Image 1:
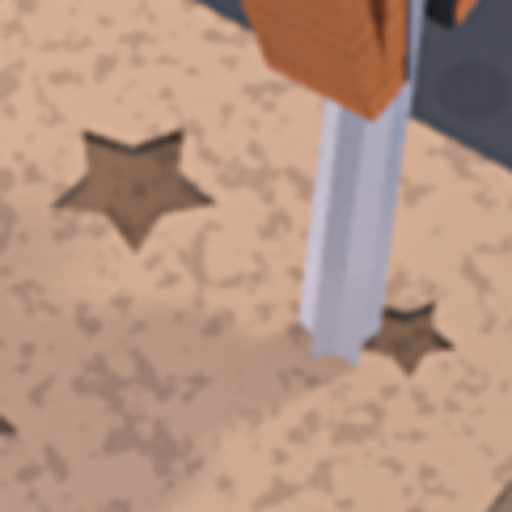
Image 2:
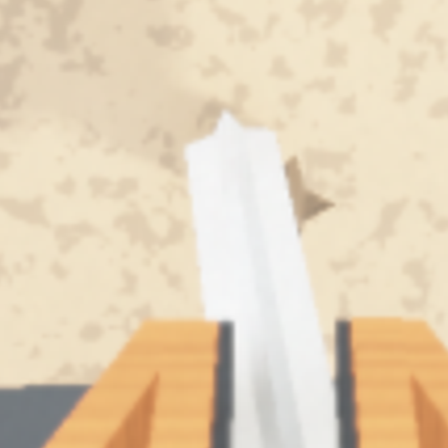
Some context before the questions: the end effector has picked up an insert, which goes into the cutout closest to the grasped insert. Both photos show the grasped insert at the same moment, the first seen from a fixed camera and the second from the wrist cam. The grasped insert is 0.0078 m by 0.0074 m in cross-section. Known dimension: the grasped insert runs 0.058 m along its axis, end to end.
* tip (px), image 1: (337, 335)
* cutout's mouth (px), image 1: (406, 335)
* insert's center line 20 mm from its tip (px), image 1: (355, 200)
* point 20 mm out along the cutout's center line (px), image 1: (415, 206)
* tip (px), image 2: (232, 151)
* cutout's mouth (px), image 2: (278, 205)
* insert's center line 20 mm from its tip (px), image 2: (249, 251)
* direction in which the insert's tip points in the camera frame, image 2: [-0.12, -0.36, 0.93]
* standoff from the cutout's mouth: 0.4 mm
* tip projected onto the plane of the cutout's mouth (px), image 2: (232, 150)
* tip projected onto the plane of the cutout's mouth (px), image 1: (337, 338)
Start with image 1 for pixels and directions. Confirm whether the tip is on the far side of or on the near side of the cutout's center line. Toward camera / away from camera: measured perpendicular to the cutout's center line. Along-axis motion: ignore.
near side
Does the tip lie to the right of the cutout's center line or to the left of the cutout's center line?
left
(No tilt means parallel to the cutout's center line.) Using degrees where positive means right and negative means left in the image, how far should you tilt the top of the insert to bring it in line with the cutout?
-3°
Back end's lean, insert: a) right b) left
a
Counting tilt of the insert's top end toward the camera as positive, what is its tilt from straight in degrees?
-2°
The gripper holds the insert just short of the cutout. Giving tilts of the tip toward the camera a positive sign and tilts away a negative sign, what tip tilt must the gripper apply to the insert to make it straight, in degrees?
-2°
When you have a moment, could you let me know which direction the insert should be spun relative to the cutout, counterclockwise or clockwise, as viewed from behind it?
Clockwise
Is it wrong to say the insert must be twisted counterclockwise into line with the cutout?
Yes
